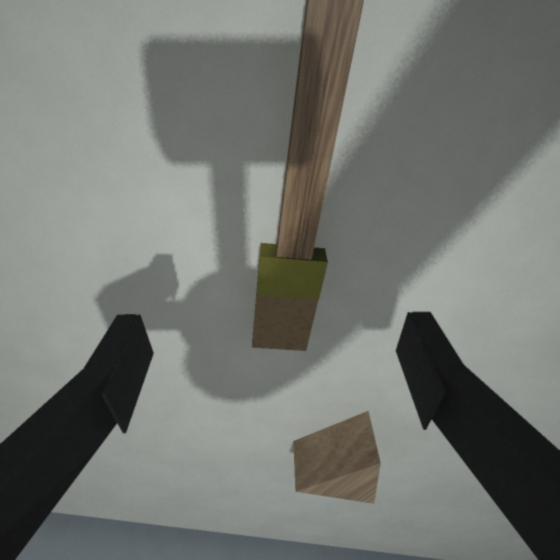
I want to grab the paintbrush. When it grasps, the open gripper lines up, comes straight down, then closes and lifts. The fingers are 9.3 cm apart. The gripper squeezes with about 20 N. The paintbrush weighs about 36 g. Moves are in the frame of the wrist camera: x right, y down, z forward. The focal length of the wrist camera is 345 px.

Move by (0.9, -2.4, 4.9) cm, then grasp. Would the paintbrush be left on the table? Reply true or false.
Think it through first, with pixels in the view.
Open fingertips: (201, 271) and (384, 269)
Their height above the table: 1.7 cm
Way in: clear.
Between the pads: nothing. They close 0.4 cm short of it.
Answer: true
